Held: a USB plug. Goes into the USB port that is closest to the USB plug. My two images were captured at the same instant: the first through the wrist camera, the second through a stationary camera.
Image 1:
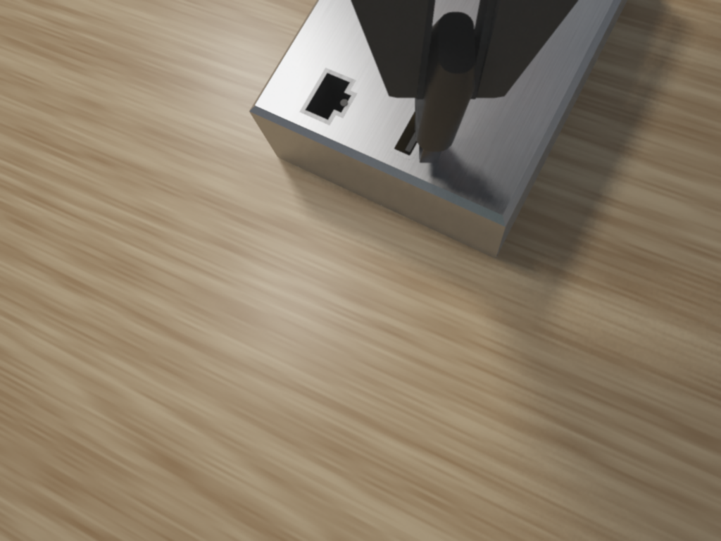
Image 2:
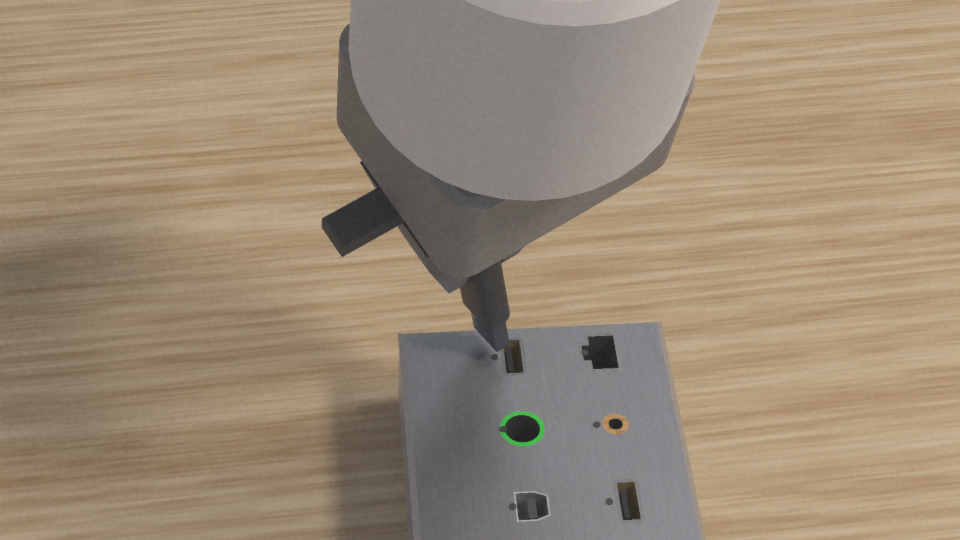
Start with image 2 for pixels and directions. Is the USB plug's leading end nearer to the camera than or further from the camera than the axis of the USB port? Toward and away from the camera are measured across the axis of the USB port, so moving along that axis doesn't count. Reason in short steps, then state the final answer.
Image 2: lower end at (491, 336), USB port at (513, 356)
Image 1: lower end at (427, 140), USB port at (412, 132)
Let g be the gap along the axis, d the offset away from image 2's camera, and s the offset to the right in image 2
s ≈ -6.2 mm
In image 2 it looks 5.3 mm out along the axis: 0.66 g + 0.75 d + 0.01 s = 5.3
In image 1 it looks -2.2 mm out along the axis: 0.46 g - 0.68 d + 0.58 s = -2.2
Solving: g = 5.9 mm, d = 1.9 mm
=> further
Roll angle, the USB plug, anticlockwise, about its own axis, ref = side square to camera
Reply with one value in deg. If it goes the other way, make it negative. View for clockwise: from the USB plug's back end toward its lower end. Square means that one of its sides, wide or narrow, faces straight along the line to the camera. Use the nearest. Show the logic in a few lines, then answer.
Across its lower end, its midline runs from (485, 340) to (498, 332)
Square to the camera, that would run from (483, 337) to (499, 334)
So it's rolled about 25° anticlockwise
=> 25
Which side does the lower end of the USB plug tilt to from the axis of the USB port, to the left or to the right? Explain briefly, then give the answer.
Lower end at (491, 336)
20 mm back along its center line: (482, 288)
If it were straight, that would be at (494, 286)
The difference has a component of 11.3 px to the left
At about 3.69 px/mm, that's 11.3 / 3.69 = 3.1 mm
Its back end leans asin(3.1 / 20) = 9° that way, so its lower end points to the right
=> right
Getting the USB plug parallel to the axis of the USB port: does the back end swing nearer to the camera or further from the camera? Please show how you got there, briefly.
Lower end at (491, 336)
20 mm back along its center line: (482, 288)
If it were straight, that would be at (494, 286)
The difference has a component of 1.5 px nearer to the camera
At about 2.68 px/mm, that's 1.5 / 2.68 = 0.6 mm
Its back end leans asin(0.6 / 20) = 2° that way, so its lower end points further from the camera
=> further
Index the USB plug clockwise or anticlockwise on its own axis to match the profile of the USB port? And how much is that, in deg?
clockwise, 28°
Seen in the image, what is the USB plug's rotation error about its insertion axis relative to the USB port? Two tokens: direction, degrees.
anticlockwise 28
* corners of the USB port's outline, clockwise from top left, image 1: (415, 109), (432, 116), (410, 156), (393, 149)
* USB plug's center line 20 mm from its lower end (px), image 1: (438, 102)
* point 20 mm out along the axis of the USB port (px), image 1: (408, 90)
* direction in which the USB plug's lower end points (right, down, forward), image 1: [0.00, 0.18, 0.98]
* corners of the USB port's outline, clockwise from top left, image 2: (502, 340), (519, 339), (523, 372), (506, 373)
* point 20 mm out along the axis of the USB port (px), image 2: (515, 307)
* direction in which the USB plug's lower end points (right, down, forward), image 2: [0.13, 0.67, 0.73]
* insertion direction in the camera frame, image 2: [-0.03, 0.69, 0.72]
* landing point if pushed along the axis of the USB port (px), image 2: (491, 350)
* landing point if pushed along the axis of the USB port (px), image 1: (428, 150)
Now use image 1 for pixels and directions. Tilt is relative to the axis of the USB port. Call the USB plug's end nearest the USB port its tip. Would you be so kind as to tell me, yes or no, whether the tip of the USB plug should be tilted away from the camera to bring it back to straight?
No
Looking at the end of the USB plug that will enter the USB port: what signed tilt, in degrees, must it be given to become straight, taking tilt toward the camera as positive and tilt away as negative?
4°
